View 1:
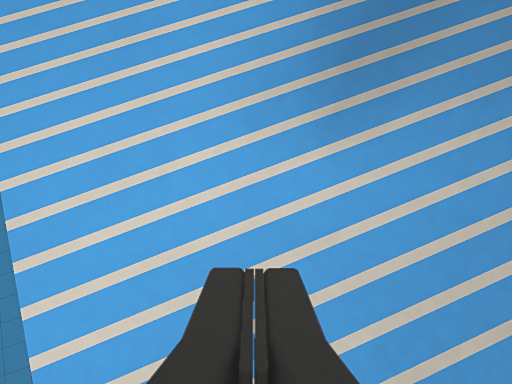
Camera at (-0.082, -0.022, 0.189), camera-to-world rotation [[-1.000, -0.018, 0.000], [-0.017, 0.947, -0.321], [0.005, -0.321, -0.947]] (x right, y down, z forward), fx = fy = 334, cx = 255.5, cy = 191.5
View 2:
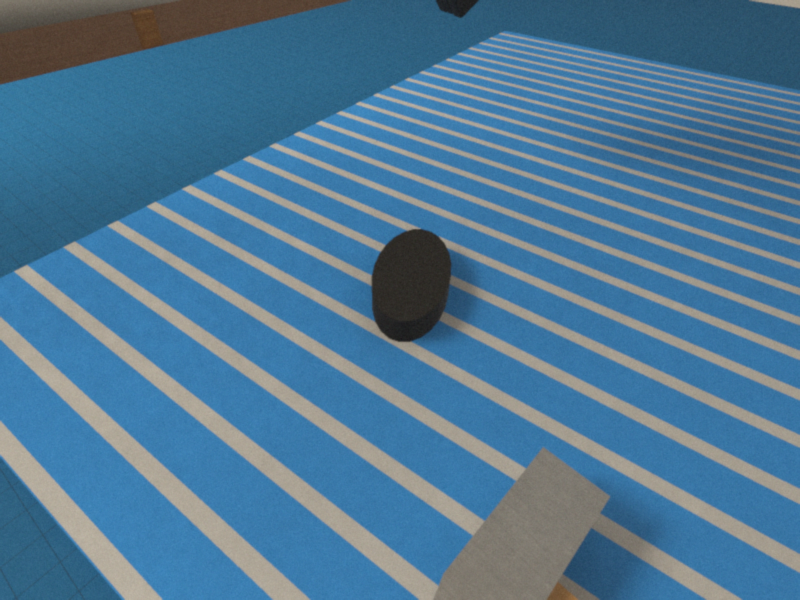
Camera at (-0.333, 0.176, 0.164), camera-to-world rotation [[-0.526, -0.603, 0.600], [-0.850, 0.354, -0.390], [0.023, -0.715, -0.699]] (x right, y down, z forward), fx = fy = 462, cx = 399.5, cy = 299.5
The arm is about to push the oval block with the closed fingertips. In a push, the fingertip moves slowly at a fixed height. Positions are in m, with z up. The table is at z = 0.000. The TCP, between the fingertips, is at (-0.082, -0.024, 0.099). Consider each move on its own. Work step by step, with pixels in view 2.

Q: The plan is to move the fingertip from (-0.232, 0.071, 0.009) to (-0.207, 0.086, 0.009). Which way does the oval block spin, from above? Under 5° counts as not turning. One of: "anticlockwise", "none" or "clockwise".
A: Center of mass: (411, 280)
Path: (472, 328) to (414, 305)
Looking along the push, its line passes 0.017 m left of the center of mass.
Pushing on the left turns it clockwise.
Answer: clockwise

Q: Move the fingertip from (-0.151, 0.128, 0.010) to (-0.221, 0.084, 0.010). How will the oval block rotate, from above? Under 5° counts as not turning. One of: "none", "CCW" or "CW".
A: Center of mass: (411, 280)
Path: (284, 268) to (434, 322)
Looking along the push, its line passes 0.024 m right of the center of mass.
Pushing on the right turns it counterclockwise.
Answer: CCW

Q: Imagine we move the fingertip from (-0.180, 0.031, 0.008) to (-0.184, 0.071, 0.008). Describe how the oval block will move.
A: Center of mass: (411, 280)
Path: (470, 242) to (413, 270)
Looking along the push, its line passes 0.006 m right of the center of mass.
Pushing on the right turns it counterclockwise.
Answer: It slides, and turns counterclockwise by about 25° (seen from above).

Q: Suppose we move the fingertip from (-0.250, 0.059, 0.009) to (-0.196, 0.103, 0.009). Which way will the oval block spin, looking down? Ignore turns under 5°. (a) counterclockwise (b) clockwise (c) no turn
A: Center of mass: (411, 280)
Path: (517, 343) to (370, 304)
Looking along the push, its line passes 0.025 m left of the center of mass.
Pushing on the left turns it clockwise.
Answer: b

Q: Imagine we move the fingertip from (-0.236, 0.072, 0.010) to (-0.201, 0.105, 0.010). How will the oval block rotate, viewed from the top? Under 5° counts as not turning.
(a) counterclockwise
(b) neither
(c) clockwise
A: Center of mass: (411, 280)
Path: (475, 332) to (371, 312)
Looking along the push, its line passes 0.029 m left of the center of mass.
Pushing on the left turns it clockwise.
Answer: c
